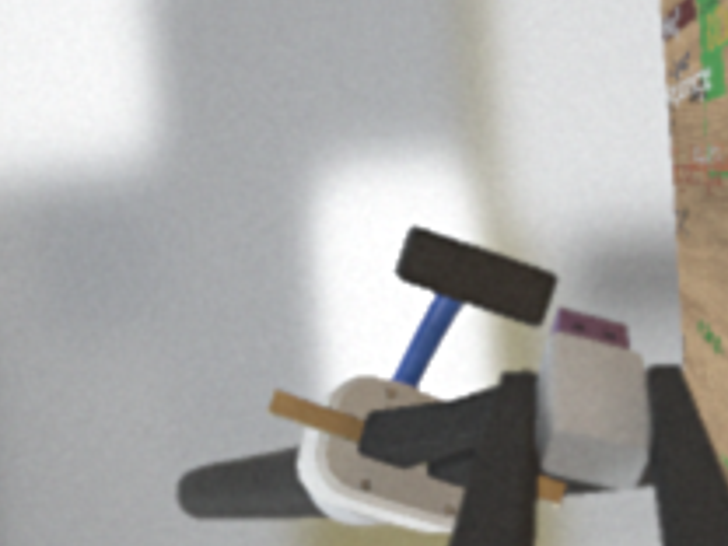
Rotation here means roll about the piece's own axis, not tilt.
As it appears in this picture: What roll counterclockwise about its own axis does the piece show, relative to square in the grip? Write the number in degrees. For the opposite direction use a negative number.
-20
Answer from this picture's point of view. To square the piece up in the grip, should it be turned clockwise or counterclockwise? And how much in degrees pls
Counterclockwise, 20°
